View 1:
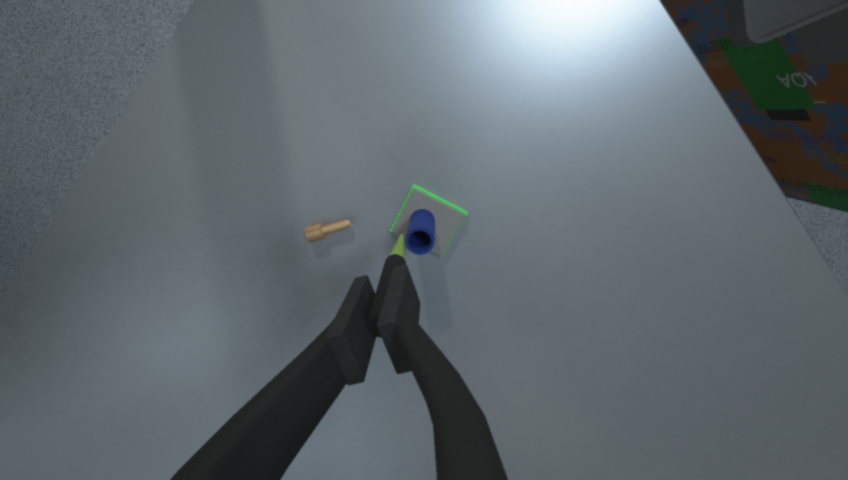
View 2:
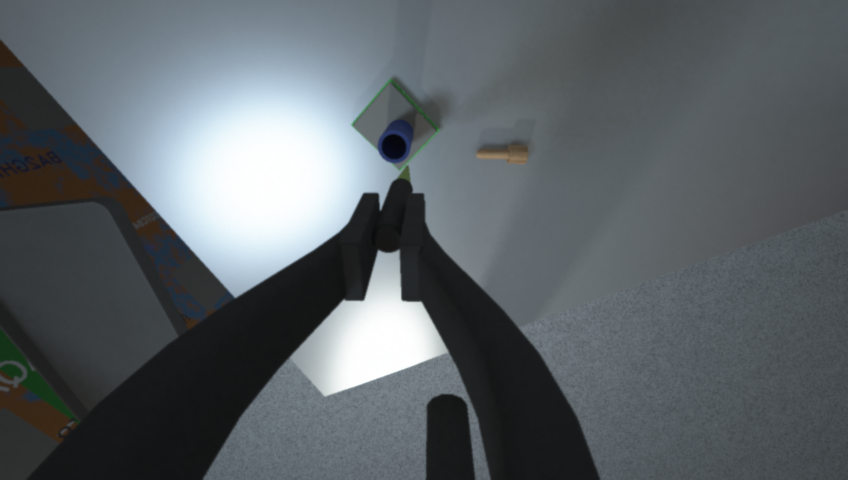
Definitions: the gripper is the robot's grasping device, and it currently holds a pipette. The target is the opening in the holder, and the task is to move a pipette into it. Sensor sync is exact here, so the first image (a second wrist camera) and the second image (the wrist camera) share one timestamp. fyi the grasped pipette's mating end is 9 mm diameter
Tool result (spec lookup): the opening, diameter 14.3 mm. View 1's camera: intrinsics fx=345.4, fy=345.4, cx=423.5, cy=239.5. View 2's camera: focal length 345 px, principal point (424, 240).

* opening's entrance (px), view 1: (419, 241)
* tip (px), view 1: (402, 235)
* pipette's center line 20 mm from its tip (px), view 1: (399, 248)
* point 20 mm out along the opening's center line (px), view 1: (418, 253)
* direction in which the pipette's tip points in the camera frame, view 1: [0.02, -0.36, 0.93]
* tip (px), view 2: (407, 167)
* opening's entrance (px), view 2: (393, 147)
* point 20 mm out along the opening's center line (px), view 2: (390, 155)
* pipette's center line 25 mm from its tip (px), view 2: (403, 179)
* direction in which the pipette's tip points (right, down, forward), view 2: [0.03, -0.44, 0.90]
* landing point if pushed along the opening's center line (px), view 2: (408, 163)
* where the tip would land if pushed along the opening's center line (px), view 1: (403, 230)

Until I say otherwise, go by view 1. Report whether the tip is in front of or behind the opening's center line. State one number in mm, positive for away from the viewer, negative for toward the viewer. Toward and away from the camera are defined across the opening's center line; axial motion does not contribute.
-4.6

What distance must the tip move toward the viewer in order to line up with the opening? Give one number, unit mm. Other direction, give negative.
-4.6

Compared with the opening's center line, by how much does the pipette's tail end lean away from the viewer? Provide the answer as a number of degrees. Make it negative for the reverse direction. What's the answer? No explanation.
0

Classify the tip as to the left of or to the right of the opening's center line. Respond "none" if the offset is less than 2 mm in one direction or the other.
left
